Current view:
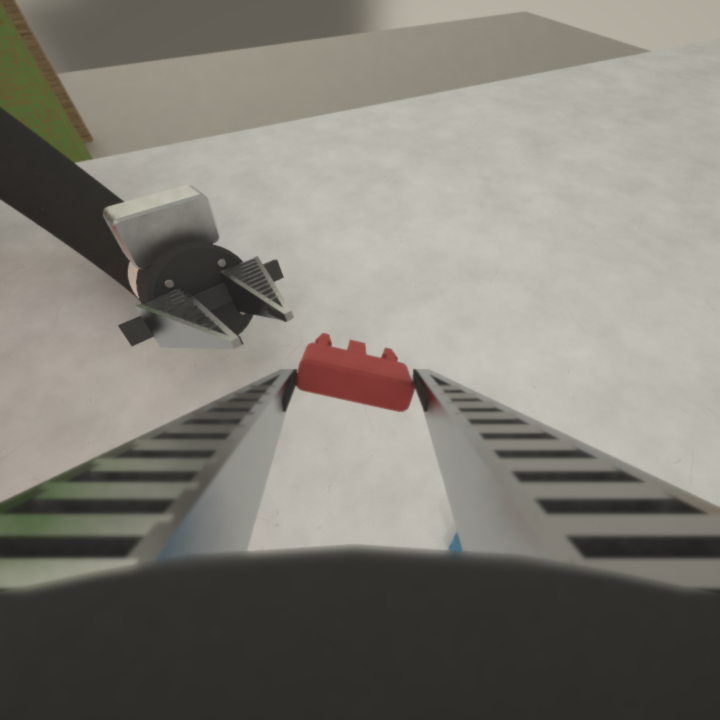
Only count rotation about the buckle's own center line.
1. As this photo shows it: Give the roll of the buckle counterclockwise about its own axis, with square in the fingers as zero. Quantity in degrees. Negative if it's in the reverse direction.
-14
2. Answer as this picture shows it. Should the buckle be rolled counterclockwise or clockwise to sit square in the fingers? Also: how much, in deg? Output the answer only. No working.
Counterclockwise, 14 degrees
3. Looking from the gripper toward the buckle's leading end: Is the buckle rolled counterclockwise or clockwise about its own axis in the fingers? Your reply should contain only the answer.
Clockwise
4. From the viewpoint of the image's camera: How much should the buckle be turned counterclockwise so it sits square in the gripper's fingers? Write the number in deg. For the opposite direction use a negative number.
14
